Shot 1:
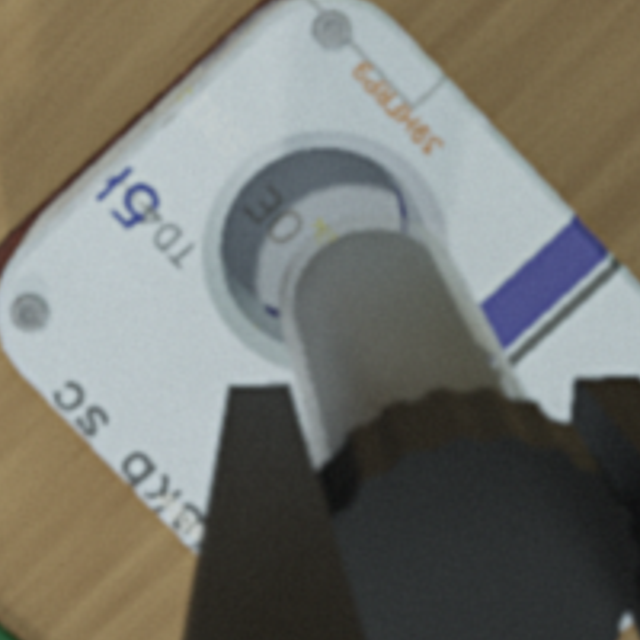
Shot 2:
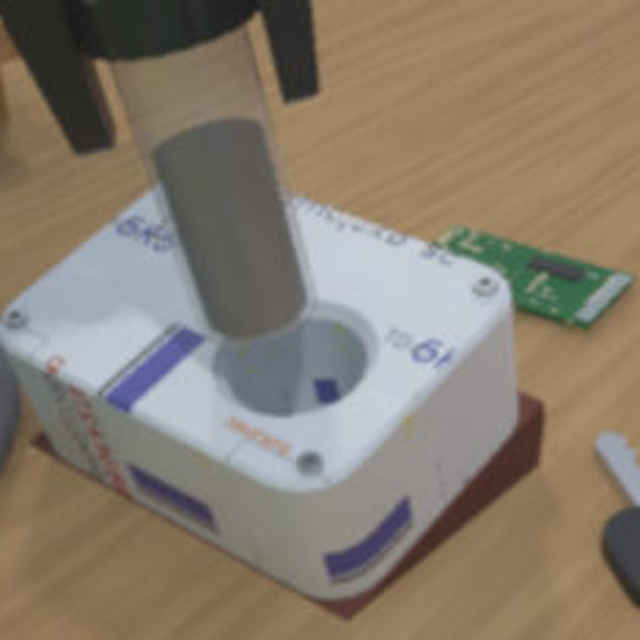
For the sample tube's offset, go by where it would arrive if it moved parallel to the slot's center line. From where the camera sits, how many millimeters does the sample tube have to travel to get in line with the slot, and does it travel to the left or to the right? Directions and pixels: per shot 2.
4 mm, to the right

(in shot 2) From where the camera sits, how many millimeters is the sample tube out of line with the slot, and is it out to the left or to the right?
4 mm, to the left

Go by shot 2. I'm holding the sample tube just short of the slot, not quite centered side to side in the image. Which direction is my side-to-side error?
Leftward.

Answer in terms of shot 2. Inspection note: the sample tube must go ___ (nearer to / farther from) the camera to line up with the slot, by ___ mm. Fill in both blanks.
Nearer to, 3 mm

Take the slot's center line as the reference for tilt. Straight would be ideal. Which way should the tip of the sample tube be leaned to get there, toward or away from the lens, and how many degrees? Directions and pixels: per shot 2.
Away from the lens, 13°
